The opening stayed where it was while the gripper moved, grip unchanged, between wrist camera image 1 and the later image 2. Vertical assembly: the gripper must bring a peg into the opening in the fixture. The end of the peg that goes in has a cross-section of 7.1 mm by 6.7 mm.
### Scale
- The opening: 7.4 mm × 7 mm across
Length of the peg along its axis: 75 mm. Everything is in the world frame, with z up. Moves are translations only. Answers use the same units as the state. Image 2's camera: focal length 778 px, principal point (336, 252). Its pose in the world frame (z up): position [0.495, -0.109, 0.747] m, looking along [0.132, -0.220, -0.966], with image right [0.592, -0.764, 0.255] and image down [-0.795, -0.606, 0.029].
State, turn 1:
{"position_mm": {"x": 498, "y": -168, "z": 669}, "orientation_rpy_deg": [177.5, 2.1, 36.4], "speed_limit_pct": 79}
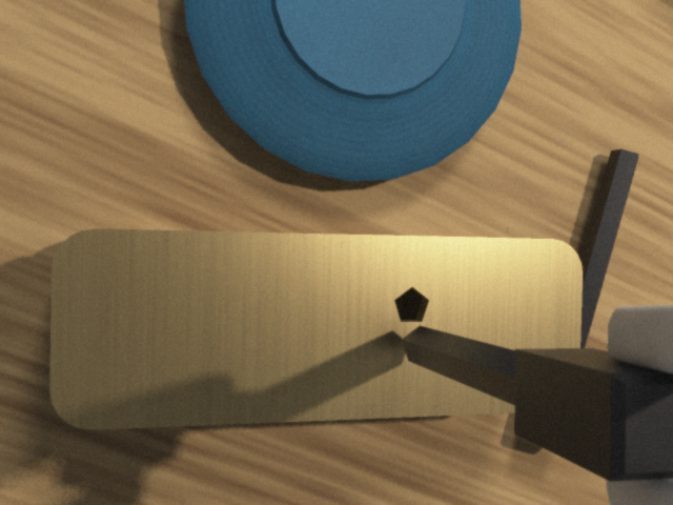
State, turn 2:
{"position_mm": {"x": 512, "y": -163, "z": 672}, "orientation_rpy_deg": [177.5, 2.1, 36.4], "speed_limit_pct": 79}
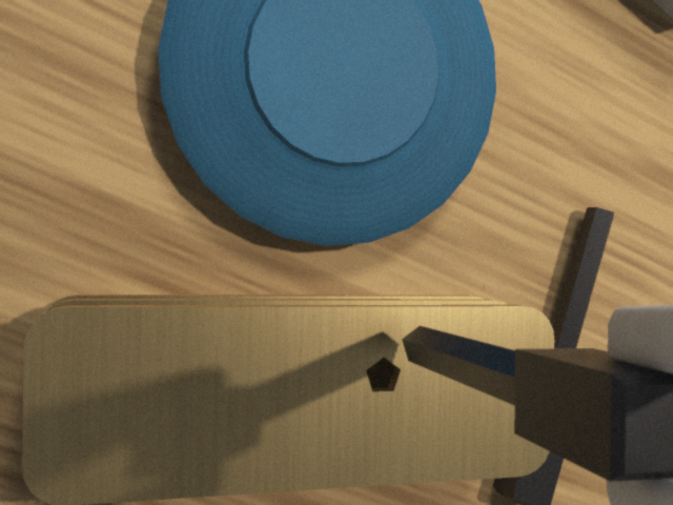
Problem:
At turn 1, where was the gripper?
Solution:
{"x": 498, "y": -168, "z": 669}
